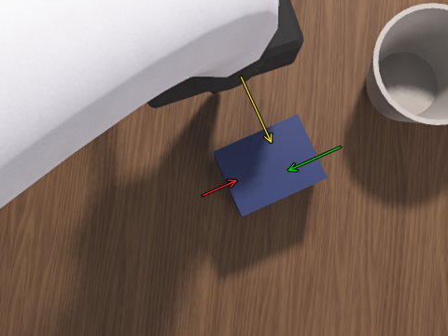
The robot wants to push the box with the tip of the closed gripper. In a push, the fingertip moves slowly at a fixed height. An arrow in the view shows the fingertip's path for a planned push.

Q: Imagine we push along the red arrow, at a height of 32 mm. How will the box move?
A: It slides along with almost no turn.
